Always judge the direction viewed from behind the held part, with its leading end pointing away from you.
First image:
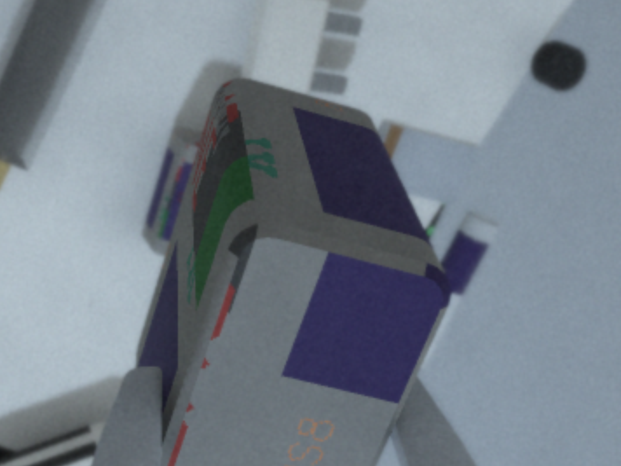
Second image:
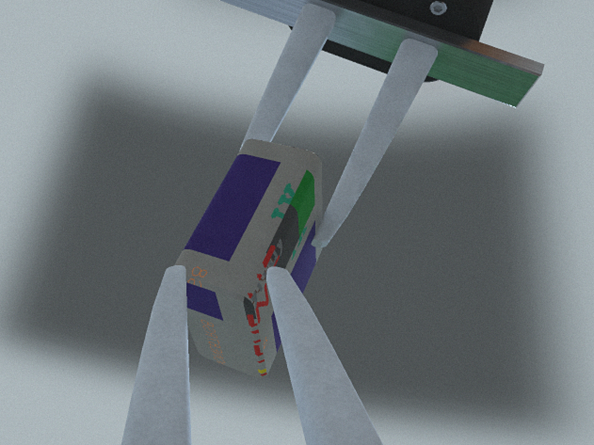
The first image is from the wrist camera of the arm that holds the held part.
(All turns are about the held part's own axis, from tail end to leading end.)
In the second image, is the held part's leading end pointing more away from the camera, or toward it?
toward
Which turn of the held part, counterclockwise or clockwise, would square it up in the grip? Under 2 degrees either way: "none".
counterclockwise
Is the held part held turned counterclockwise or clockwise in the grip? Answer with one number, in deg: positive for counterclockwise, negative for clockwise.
-14.5
